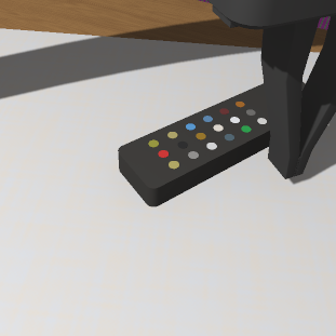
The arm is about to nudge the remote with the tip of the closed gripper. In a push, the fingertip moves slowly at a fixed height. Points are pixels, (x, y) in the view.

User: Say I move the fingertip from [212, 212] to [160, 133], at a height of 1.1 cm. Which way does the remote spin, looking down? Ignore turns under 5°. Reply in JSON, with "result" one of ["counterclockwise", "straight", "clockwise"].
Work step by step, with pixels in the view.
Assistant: In the view, it goes mostly up.
The center of mass is at [229, 131].
The push's line passes left of the center of mass.
Pushing up, left of the center of mass, turns it clockwise.
Answer: {"result": "clockwise"}
